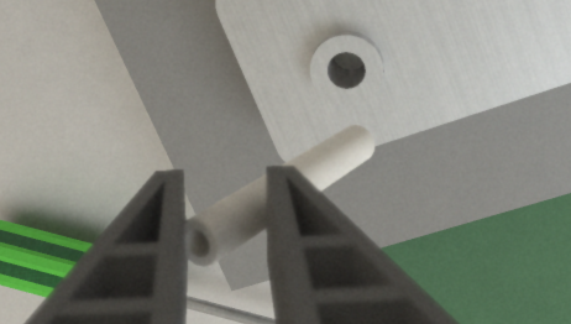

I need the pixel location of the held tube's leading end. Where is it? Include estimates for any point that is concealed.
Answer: x=357, y=143
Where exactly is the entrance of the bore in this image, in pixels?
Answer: x=346, y=70
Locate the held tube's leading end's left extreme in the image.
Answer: x=340, y=136
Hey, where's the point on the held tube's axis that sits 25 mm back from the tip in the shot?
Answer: x=292, y=184
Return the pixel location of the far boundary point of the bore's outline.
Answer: x=342, y=88
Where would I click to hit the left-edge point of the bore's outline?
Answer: x=327, y=66
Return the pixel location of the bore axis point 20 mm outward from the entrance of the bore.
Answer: x=339, y=97
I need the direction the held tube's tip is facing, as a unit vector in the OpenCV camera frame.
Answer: [0.54, -0.22, 0.81]
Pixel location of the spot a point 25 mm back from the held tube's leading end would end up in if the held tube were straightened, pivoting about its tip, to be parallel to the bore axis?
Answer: x=348, y=198
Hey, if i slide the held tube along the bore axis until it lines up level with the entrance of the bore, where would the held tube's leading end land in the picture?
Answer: x=366, y=85
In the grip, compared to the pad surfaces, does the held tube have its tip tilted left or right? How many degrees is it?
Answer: right, 36.8 deg
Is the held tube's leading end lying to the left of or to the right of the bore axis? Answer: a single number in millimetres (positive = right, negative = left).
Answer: 5.4
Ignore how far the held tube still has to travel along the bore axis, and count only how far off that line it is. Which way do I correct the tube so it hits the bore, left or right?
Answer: left
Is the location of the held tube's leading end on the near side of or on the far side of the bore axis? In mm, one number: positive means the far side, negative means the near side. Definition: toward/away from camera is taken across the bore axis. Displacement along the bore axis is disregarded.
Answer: 2.6
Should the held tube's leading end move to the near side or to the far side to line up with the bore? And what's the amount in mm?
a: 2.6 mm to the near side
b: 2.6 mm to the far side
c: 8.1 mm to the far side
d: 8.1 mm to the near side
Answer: a
